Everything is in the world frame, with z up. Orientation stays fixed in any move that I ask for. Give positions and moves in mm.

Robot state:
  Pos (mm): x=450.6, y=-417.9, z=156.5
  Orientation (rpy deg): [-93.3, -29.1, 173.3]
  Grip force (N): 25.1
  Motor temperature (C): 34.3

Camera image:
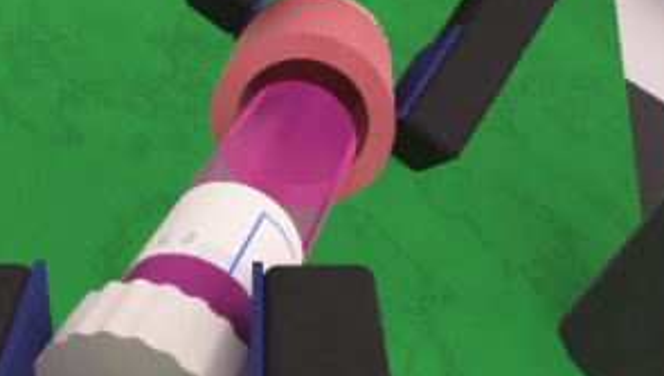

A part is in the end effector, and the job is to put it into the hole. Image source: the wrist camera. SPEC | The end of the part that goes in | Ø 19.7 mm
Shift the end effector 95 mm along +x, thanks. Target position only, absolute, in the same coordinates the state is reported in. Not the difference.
x=545.6, y=-417.9, z=156.5
